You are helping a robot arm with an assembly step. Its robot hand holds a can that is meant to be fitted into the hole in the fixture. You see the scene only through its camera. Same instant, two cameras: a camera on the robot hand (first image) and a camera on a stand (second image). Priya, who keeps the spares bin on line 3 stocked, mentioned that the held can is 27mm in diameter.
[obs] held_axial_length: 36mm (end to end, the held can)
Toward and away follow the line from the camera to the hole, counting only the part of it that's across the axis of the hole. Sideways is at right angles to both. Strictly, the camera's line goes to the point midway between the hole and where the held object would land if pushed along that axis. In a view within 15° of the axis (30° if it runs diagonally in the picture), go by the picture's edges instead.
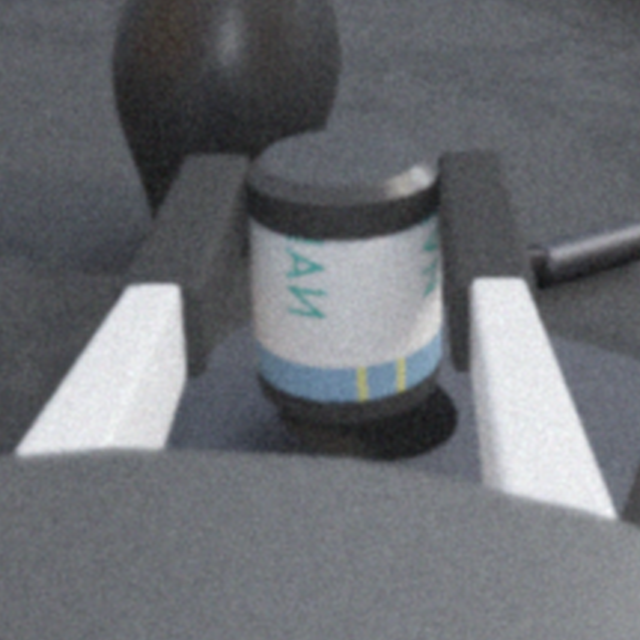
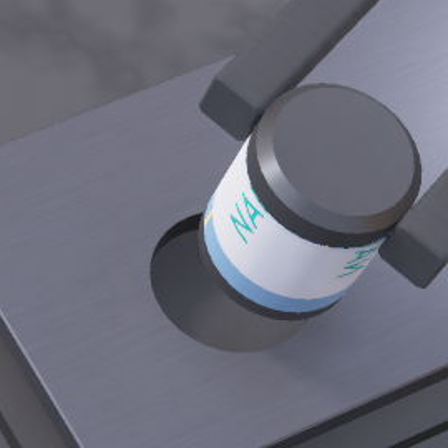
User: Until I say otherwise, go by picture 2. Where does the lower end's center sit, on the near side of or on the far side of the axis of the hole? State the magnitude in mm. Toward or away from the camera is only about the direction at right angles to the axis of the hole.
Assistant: Far side, 3.7 mm
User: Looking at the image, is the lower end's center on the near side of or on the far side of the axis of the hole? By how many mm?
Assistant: Far side, 3.7 mm
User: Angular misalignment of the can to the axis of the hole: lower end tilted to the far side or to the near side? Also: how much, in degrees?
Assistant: Far side, 2°
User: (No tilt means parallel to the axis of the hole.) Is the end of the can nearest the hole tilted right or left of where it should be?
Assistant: left
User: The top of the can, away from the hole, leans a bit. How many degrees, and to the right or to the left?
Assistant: 7° to the right
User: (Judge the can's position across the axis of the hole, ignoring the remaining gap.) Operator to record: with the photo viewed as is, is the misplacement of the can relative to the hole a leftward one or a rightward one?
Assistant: Rightward
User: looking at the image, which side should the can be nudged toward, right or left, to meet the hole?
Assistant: left
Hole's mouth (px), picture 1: (368, 407)
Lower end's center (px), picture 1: (349, 383)
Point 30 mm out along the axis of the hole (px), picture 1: (389, 229)
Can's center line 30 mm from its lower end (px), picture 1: (343, 195)
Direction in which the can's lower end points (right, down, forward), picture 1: [0.01, 0.96, 0.27]
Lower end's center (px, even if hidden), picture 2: (272, 253)
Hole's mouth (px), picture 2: (232, 280)
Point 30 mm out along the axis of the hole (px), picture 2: (267, 184)
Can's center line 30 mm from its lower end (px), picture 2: (330, 169)
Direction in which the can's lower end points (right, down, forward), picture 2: [-0.14, 0.53, 0.84]
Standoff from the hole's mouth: 6.8 mm
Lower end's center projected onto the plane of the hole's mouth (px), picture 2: (264, 273)
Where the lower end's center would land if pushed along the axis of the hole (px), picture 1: (345, 423)
